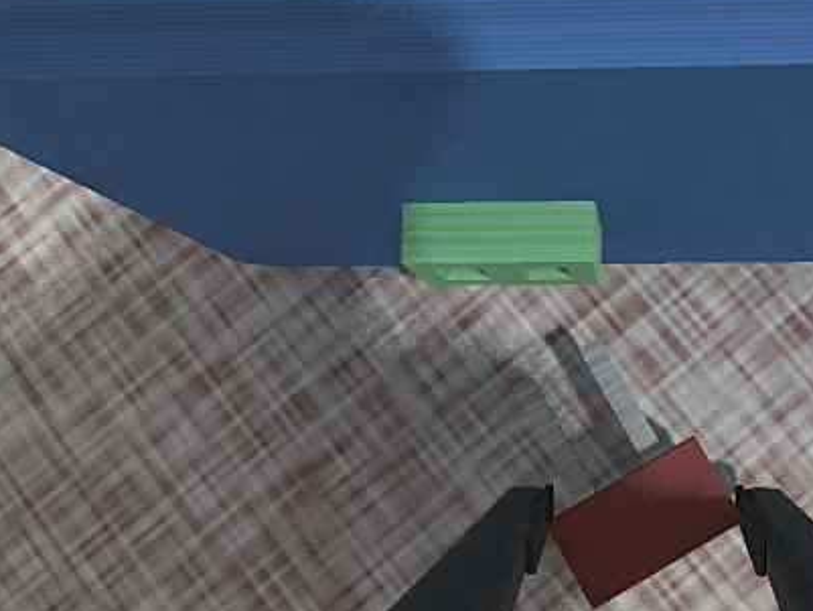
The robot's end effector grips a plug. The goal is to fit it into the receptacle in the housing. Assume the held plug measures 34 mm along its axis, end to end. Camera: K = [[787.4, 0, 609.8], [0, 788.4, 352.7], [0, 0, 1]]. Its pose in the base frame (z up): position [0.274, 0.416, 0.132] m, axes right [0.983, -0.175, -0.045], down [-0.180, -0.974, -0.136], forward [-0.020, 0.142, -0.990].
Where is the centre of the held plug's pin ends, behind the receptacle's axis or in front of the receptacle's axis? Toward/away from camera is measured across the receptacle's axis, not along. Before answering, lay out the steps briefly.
Tip at [556, 364], receptacle at [505, 274]
Gap along the axis ≈ 11.0 mm
Pushed straight in, it lands at [557, 295]
Its miss has a component of 19.3 px away from the viewer
Scale that way ≈ 1.47 px/mm
Offset = 19.3 / 1.47 = 13.1 mm
=> behind
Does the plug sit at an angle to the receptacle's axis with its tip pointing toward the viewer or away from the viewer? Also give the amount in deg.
5 deg away
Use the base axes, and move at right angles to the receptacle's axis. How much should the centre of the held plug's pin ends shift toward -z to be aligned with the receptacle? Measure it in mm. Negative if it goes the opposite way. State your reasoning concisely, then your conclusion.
Move to the right ≈ -7.7 mm, along [0.97, -0.18, -0.15]
Move away from the viewer ≈ -13.1 mm, along [-0.14, 0.03, -0.99]
z: -7.7 × -0.15 + -13.1 × -0.99 = 14.1 mm
=> -14.1
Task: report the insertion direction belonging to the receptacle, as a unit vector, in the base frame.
[0.18, 0.98, 0.00]
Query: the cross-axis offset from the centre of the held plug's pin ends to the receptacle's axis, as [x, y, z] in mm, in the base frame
[-5.6, 1.0, 14.1]
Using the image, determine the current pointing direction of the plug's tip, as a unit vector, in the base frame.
[-0.34, 0.94, 0.00]
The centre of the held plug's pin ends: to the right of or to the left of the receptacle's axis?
right
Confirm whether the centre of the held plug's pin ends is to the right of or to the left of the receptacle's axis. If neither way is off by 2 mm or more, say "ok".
right
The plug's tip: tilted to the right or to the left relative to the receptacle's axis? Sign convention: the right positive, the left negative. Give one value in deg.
-30
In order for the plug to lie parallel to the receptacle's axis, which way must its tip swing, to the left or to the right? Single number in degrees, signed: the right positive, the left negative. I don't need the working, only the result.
+30
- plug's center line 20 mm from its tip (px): [620, 476]
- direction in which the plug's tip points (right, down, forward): [-0.50, -0.85, 0.14]
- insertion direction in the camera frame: [0.00, -0.99, 0.14]
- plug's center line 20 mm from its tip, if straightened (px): [554, 494]
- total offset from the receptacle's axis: 15.2 mm
